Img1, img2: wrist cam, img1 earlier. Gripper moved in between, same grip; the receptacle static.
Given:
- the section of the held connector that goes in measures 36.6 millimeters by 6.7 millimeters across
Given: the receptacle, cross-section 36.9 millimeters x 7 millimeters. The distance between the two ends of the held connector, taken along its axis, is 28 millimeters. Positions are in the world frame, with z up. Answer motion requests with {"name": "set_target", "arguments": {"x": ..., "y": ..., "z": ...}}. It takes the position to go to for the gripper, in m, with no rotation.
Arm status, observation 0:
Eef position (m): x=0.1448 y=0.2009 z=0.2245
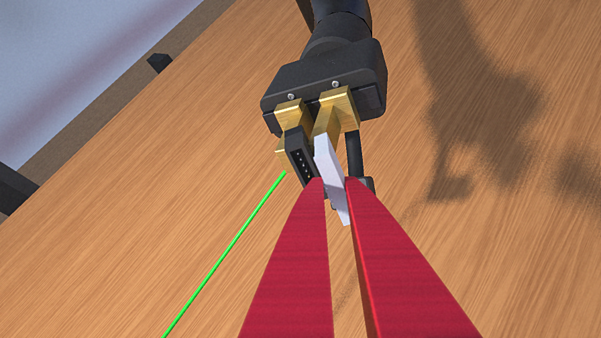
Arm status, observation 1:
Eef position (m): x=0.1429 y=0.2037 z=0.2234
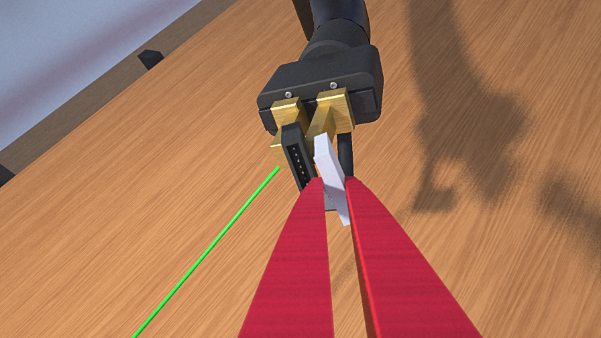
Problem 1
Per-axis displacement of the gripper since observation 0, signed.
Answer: x=-0.0019 y=0.0028 z=-0.0011
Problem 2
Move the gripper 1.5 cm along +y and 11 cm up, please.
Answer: {"name": "set_target", "arguments": {"x": 0.1429, "y": 0.2187, "z": 0.3334}}
